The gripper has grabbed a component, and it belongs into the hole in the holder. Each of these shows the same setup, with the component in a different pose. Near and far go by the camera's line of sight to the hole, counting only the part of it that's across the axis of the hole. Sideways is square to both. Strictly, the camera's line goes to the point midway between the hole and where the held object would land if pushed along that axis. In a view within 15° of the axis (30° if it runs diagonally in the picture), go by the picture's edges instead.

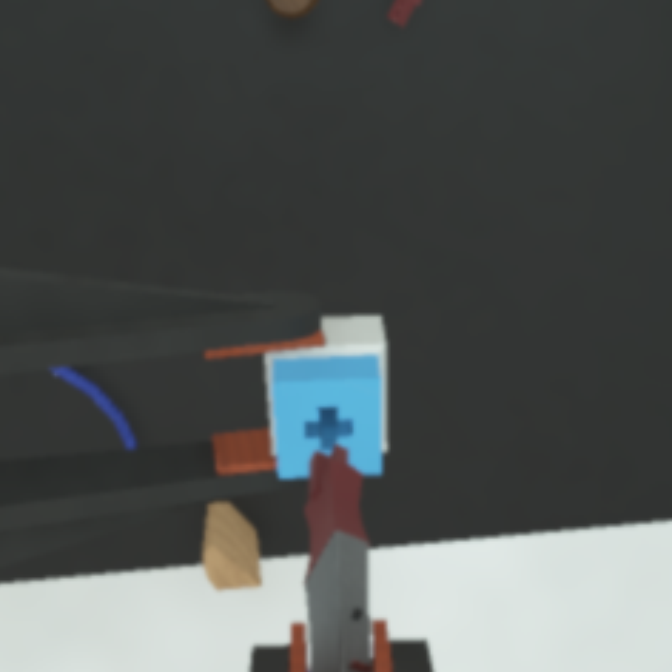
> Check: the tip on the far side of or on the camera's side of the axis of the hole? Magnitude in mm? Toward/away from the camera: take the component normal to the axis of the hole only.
0.3 mm to the far side
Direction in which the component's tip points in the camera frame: [-0.02, -0.54, 0.84]

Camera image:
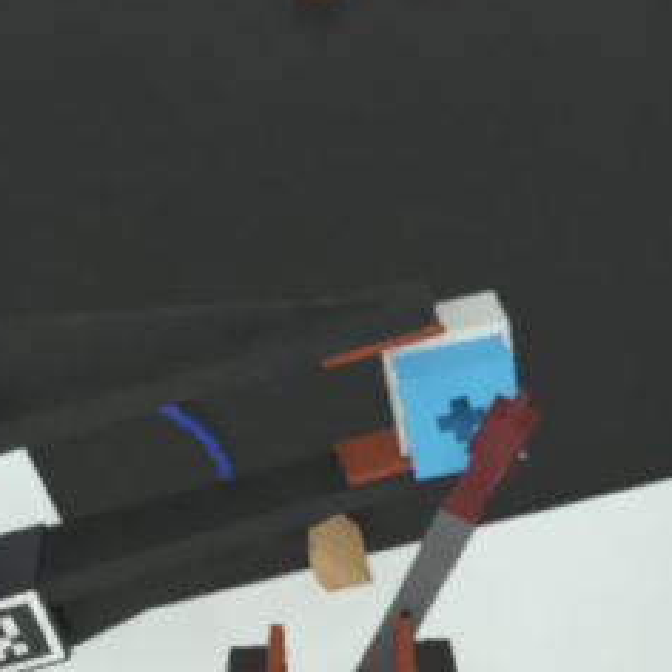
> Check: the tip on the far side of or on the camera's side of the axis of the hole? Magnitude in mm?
4.5 mm to the camera's side
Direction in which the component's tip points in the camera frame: [0.43, -0.68, 0.60]

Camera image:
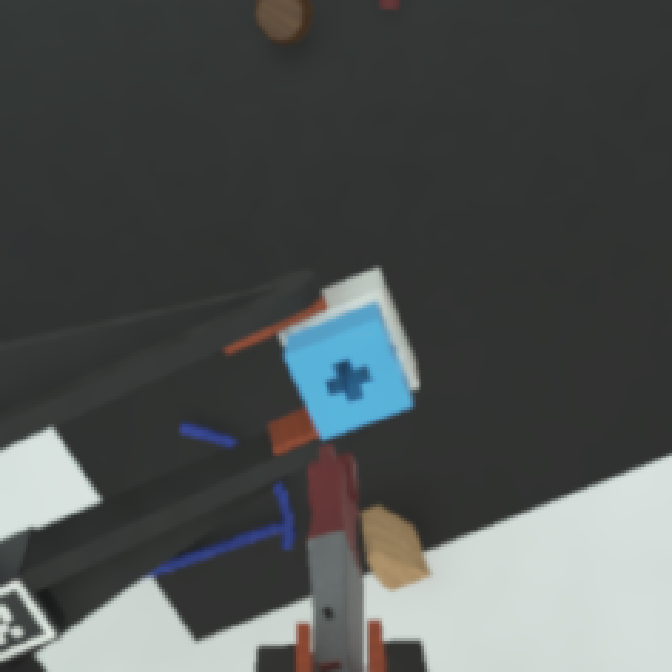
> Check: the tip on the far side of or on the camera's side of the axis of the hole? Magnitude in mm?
2.7 mm to the far side
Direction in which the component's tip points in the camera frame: [-0.02, -0.54, 0.84]

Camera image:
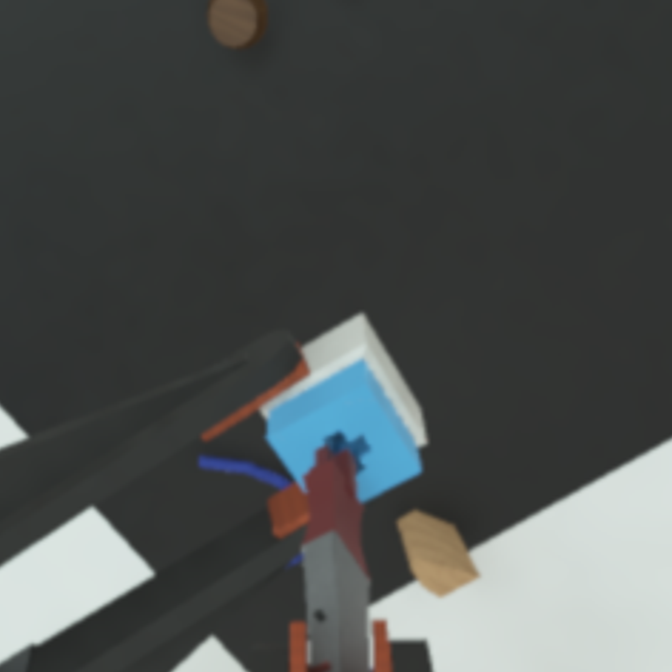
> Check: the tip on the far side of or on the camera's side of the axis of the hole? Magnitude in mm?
1.1 mm to the far side
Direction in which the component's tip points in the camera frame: [-0.02, -0.54, 0.84]

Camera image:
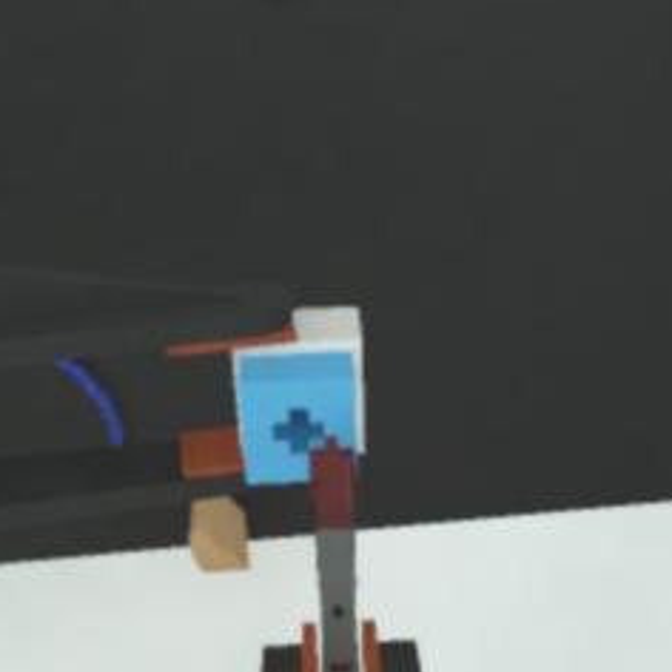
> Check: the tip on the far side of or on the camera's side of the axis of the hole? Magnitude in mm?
3.2 mm to the far side
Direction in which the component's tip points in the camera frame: [-0.02, -0.57, 0.82]

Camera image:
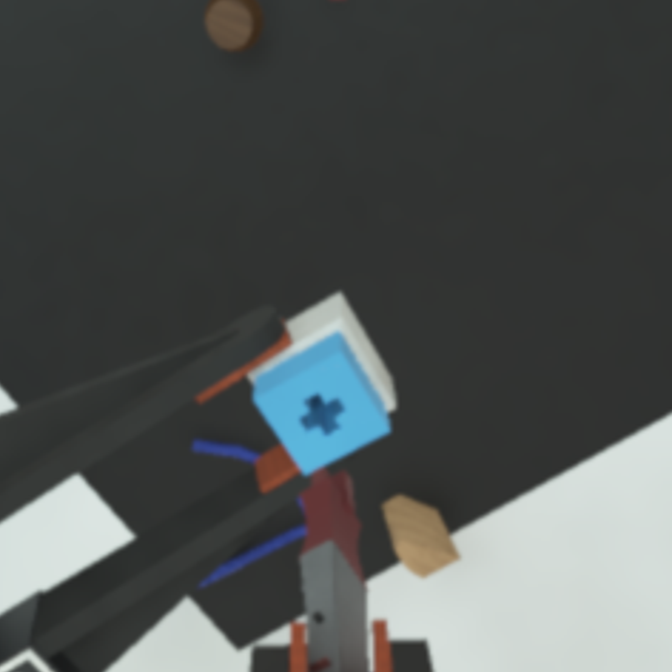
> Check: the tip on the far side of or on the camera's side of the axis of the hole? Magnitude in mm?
1.2 mm to the far side
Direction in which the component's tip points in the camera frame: [-0.02, -0.47, 0.88]

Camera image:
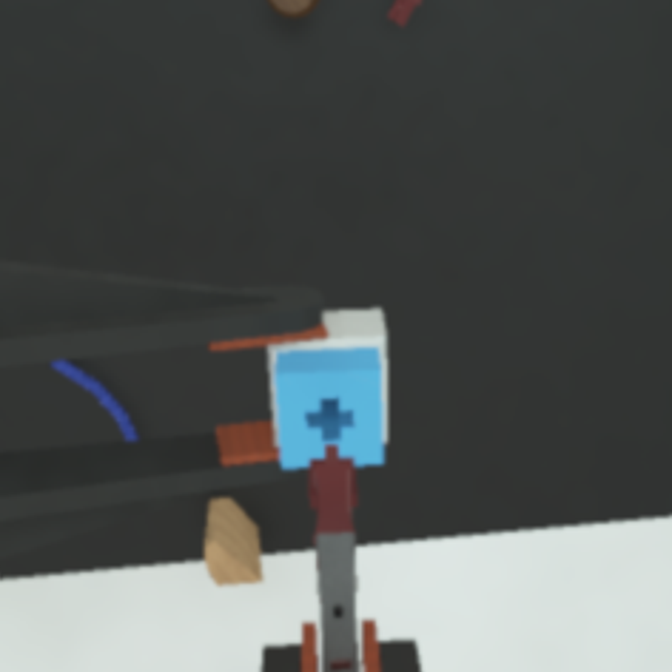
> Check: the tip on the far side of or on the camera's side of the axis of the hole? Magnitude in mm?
0.0 mm
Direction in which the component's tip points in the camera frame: [-0.02, -0.54, 0.84]

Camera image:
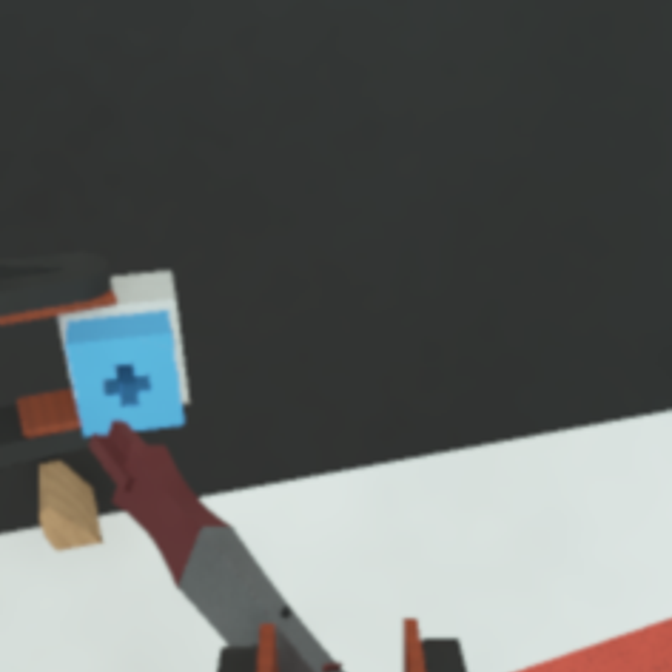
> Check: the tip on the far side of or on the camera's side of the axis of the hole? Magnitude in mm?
6.7 mm to the camera's side
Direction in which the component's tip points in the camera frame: [-0.55, -0.59, 0.59]
